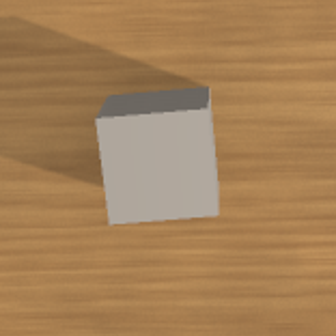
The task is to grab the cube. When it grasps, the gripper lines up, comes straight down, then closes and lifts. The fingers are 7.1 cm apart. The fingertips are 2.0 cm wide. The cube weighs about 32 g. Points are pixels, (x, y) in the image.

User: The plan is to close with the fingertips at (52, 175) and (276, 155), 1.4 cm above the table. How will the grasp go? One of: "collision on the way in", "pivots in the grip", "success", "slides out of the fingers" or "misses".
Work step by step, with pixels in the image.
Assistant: Way in: clear.
The fingers overlap it by 1.9 cm from their tips.
Width at the pads: 3.2 cm
Once gripped, the pads press on it head-on.
Weight: about 32 g
Center of mass: (160, 153), 0.5 cm horizontally from the middle of where it's gripped
The pads can hold that.
Answer: success
